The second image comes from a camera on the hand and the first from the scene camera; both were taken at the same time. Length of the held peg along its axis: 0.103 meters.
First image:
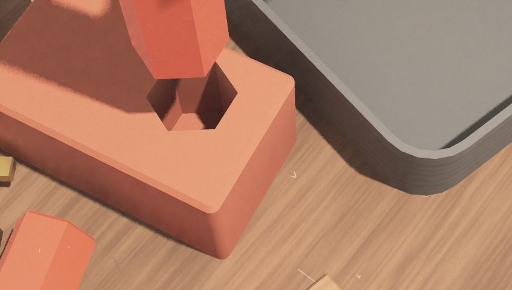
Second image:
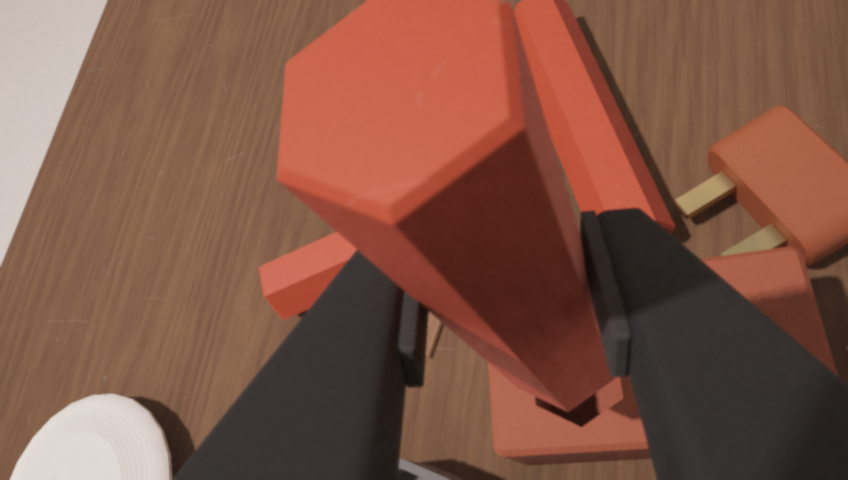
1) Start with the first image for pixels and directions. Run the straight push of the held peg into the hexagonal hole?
Yes. It's lined up and straight, so slide it straight in.
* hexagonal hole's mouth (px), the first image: [191, 94]
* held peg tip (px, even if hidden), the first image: [181, 44]
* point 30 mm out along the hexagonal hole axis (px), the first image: [178, 33]
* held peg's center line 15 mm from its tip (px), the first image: [173, 9]
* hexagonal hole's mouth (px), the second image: [575, 377]
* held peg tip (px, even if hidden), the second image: [562, 357]
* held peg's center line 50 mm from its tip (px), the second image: [517, 287]
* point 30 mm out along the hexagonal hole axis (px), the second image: [559, 350]
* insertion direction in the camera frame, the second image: [0.33, 0.37, 0.87]
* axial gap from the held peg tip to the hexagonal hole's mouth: 24.8 mm
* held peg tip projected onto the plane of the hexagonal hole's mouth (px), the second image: [575, 377]
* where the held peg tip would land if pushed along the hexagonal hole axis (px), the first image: [192, 94]

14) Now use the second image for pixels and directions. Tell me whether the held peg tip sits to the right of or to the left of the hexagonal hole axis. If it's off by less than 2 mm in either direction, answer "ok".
ok
